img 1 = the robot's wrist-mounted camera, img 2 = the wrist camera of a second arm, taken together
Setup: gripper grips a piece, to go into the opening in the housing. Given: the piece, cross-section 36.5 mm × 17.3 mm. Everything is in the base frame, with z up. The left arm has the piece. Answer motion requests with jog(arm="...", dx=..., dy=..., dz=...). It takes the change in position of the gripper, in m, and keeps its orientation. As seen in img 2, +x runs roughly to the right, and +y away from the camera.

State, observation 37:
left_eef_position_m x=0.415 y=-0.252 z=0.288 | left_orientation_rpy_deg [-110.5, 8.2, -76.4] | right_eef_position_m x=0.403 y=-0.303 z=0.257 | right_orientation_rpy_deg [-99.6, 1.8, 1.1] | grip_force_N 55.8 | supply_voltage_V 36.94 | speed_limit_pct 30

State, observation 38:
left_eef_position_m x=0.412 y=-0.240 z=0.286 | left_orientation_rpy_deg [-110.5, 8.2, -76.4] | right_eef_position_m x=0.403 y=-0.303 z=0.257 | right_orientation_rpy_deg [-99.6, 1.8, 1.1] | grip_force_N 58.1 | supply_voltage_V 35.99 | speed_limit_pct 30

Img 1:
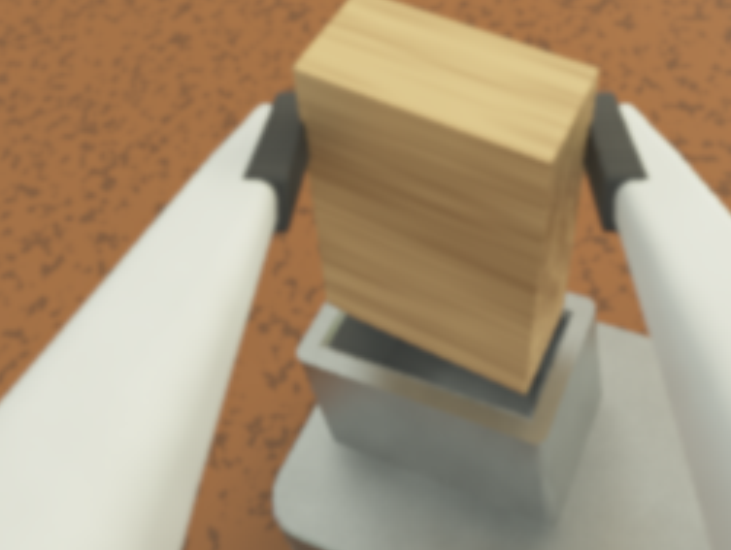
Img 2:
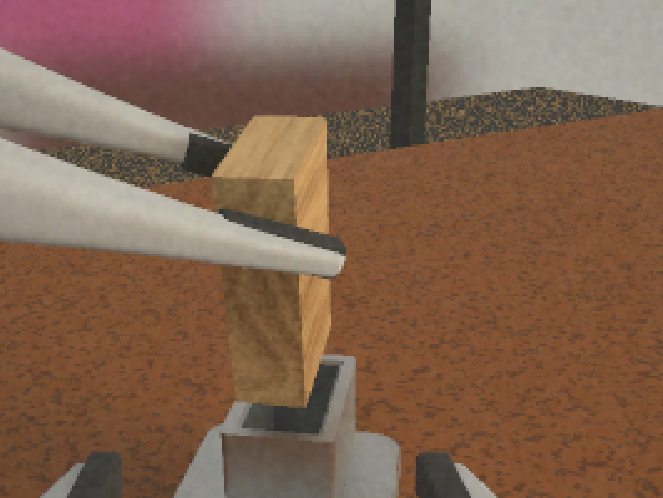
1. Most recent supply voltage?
35.99 V
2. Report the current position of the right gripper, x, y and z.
x=0.403 y=-0.303 z=0.257
